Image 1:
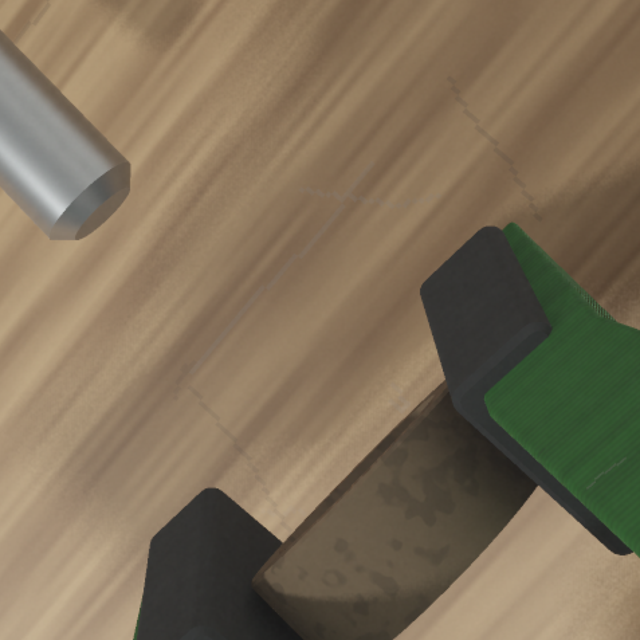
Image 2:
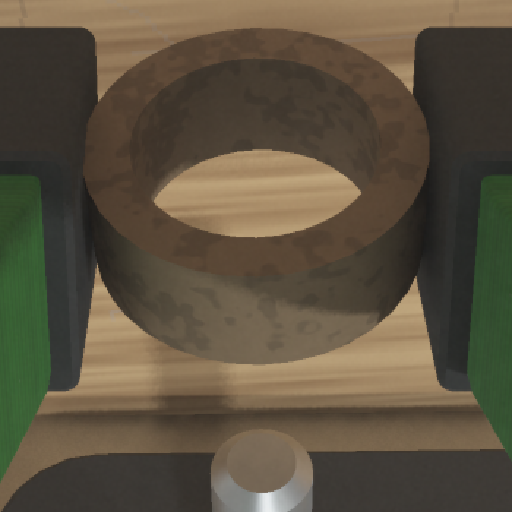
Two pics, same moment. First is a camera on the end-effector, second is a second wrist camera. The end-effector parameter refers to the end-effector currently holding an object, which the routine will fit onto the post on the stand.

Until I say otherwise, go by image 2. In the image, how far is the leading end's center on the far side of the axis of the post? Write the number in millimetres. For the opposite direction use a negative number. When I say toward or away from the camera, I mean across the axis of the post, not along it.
1

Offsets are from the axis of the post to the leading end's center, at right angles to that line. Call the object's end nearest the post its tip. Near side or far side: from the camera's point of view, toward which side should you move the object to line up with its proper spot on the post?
Near side

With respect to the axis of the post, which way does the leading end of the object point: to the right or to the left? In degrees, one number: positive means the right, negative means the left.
1

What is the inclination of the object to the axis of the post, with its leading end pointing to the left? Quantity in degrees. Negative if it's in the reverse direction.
-1
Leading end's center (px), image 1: (356, 473)
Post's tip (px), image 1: (102, 213)
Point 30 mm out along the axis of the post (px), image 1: (359, 480)
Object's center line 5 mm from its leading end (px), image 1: (401, 518)
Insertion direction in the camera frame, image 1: [-0.69, -0.71, 0.11]
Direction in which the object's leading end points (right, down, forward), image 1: [-0.71, -0.70, 0.11]
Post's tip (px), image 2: (261, 462)
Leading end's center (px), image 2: (258, 234)
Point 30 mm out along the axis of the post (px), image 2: (259, 236)
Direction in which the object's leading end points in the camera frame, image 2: [0.04, 0.71, 0.70]
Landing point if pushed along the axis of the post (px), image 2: (261, 456)
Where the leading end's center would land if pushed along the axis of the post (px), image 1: (105, 213)

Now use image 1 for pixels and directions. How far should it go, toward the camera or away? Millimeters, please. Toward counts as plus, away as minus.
+1 mm
